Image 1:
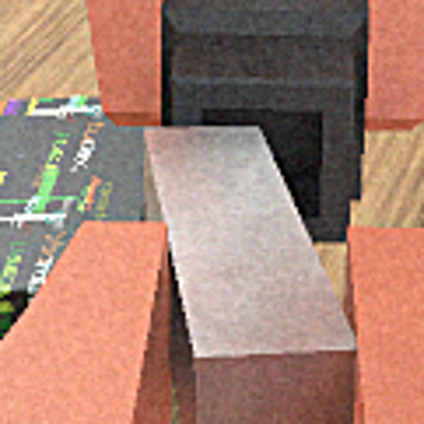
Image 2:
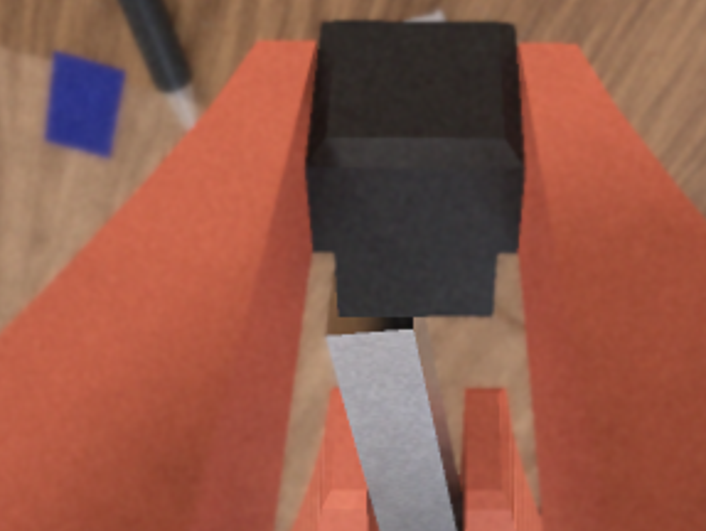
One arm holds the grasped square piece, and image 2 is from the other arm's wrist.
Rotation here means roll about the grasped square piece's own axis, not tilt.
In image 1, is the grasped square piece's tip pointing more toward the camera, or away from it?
Away

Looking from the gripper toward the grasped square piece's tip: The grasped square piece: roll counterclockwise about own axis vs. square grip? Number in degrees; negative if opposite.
0
